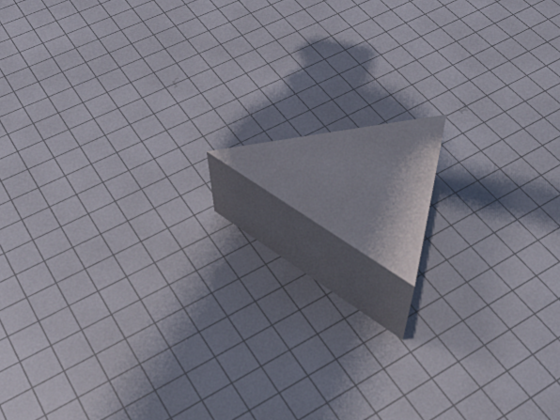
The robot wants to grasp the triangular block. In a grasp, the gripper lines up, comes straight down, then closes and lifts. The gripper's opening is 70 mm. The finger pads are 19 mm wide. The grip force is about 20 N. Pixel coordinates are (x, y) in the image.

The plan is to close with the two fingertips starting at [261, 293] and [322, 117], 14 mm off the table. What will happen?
It's held firmly, and lifts cleanly.
